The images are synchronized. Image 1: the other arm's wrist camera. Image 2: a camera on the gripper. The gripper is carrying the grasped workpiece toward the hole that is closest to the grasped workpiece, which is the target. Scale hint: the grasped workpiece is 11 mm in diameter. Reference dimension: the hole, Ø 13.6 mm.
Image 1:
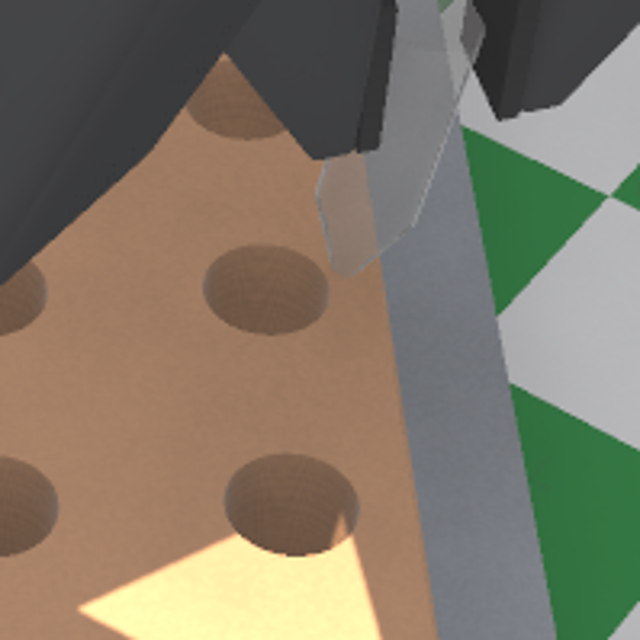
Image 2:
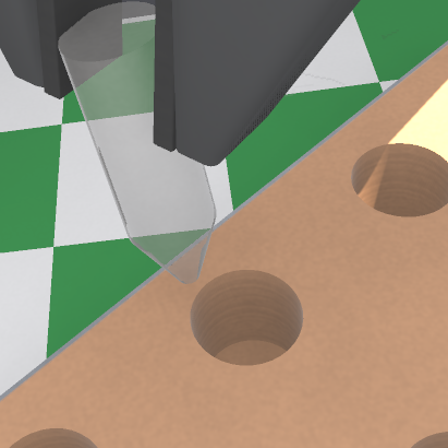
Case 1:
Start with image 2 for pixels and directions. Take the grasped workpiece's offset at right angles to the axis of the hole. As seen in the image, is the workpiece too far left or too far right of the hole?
Too far left
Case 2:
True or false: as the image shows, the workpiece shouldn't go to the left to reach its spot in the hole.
True
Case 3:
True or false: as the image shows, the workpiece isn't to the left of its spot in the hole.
False
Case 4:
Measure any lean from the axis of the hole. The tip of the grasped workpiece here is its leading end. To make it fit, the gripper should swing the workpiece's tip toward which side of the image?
Left
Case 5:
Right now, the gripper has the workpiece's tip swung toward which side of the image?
Right
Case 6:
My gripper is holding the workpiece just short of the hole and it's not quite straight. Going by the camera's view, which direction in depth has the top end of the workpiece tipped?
Away from the camera
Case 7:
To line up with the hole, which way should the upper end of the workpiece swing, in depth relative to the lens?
Toward the lens
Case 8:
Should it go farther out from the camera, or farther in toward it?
Farther in toward the camera, 5.8 mm.
